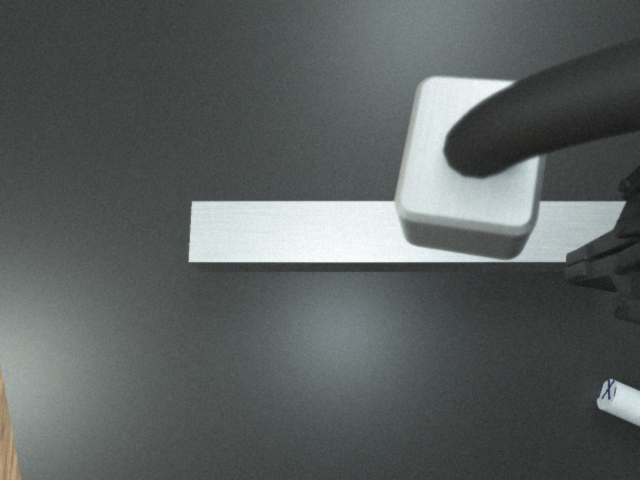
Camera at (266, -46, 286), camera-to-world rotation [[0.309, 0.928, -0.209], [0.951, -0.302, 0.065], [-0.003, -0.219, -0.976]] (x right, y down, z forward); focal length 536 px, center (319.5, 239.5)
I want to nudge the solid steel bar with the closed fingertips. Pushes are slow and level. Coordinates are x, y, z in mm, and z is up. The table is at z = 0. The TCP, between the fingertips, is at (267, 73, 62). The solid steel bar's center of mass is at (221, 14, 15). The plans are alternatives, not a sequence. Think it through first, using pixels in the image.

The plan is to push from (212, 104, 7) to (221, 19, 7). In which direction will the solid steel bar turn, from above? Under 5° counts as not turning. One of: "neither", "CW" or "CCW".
Center of mass: (405, 238)
Path: (552, 176) to (412, 237)
The line of the push goes through the center of mass.
The fingertip meets that side 66° from head-on, so it slides along it, and the force ends up left of the center of mass.
That turns it clockwise.
Answer: CW

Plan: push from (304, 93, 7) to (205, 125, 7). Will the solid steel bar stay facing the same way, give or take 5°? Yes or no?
Center of mass: (405, 238)
Path: (603, 346) to (581, 153)
Looking along the push, its line passes 100 mm right of the center of mass.
Pushing on the right turns it counterclockwise.
Answer: No

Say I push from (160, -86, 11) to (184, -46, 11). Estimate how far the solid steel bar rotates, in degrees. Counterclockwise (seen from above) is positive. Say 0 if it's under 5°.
Center of mass: (405, 238)
Path: (189, 189) to (274, 209)
The line of the push goes through the center of mass.
That leaves almost no lever to turn it.
Answer: 0
